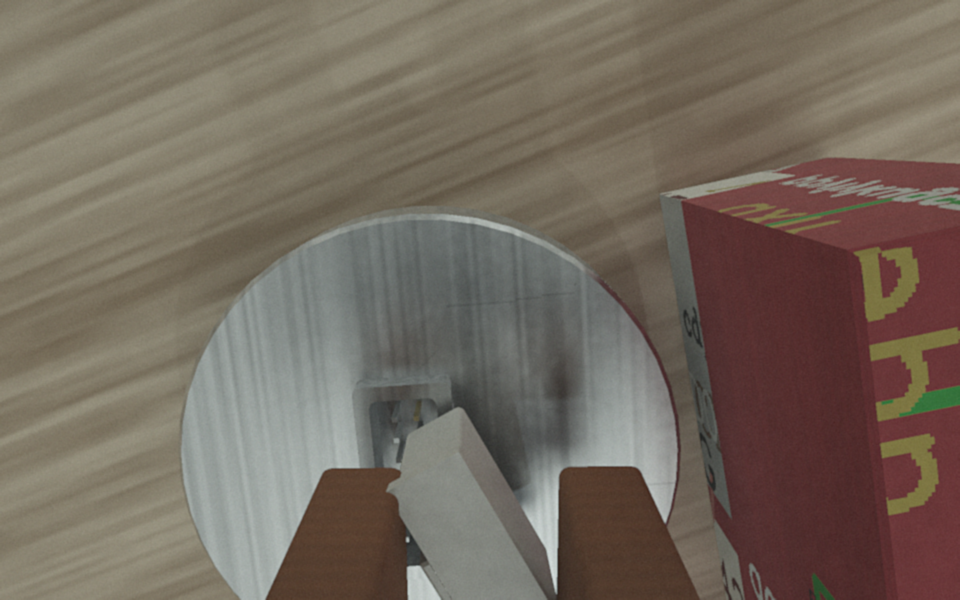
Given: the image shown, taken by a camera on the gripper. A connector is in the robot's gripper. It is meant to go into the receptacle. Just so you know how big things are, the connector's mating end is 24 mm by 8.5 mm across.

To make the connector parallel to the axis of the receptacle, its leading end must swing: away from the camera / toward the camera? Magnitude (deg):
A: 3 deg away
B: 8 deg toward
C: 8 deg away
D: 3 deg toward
D
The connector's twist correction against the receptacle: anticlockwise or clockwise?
The twist correction is clockwise.
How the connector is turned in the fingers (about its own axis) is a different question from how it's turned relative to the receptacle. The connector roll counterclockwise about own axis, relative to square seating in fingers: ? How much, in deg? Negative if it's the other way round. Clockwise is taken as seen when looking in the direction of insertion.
29
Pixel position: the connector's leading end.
x=477, y=494
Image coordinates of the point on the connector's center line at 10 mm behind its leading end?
x=479, y=529
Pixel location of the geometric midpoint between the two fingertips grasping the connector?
x=481, y=540
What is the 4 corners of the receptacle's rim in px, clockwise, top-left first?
x=367, y=402, x=436, y=397, x=450, y=563, x=385, y=568
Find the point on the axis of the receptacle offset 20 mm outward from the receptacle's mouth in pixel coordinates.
x=395, y=565
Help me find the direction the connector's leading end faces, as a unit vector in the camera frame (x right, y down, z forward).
[-0.02, -0.16, 0.99]
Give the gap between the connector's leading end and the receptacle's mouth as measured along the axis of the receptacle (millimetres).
2.9
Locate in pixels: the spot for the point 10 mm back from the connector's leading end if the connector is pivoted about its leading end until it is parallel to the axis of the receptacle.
x=478, y=532
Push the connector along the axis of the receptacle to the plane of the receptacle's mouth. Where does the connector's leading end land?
x=477, y=485
